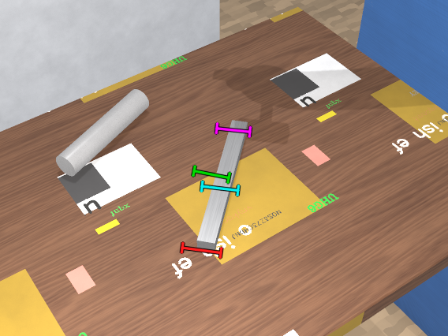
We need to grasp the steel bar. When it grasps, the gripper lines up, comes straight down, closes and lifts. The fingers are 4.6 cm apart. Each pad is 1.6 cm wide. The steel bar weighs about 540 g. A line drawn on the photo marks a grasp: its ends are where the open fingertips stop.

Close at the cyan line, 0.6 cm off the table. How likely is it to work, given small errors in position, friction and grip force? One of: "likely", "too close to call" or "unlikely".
likely
